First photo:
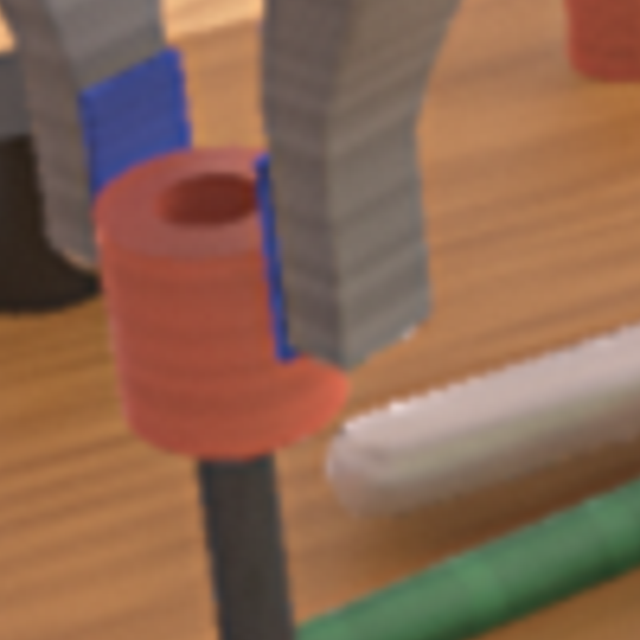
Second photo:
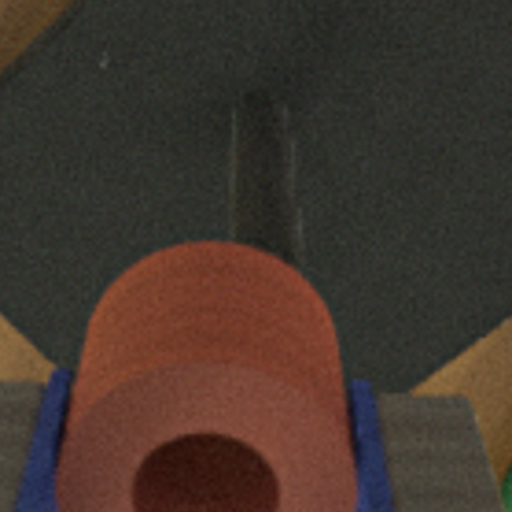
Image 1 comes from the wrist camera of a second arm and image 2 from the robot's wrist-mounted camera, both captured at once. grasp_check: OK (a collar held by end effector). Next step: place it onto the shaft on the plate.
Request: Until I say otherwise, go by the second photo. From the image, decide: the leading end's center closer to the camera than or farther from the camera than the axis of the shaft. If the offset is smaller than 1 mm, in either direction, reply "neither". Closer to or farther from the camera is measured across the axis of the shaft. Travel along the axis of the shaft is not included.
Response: closer
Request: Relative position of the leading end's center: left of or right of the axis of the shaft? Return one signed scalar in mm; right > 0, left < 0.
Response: -4.6
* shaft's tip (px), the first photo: [232, 444]
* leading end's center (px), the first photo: [235, 399]
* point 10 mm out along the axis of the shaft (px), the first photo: [219, 340]
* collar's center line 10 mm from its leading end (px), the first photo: [221, 291]
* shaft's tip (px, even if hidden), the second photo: [271, 353]
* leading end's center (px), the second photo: [210, 359]
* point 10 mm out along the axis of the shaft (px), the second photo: [275, 416]
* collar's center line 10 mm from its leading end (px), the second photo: [208, 428]
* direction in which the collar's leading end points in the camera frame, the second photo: [0.04, -0.51, 0.86]
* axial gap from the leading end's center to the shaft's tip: 7.7 mm
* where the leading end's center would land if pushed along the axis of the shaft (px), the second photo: [212, 313]
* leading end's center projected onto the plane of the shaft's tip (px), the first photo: [245, 480]
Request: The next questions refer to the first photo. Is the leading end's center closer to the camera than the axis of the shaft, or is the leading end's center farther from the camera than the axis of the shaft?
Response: closer
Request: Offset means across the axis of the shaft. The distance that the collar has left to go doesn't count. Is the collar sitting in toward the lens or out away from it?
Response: in
